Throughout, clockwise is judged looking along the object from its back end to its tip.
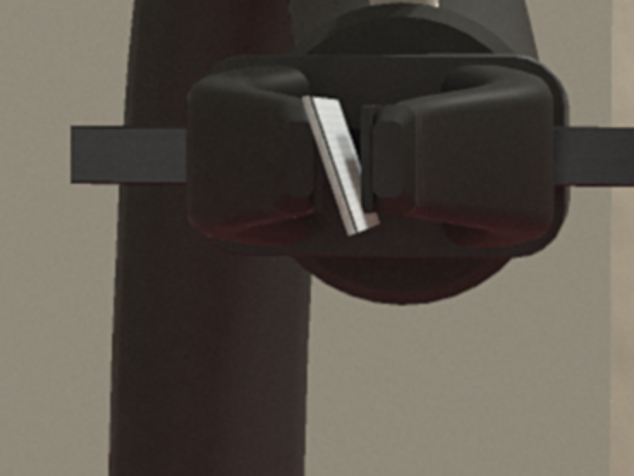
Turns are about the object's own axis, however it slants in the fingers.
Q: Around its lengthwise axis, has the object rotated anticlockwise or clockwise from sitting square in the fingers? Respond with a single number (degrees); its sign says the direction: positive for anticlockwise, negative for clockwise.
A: -19
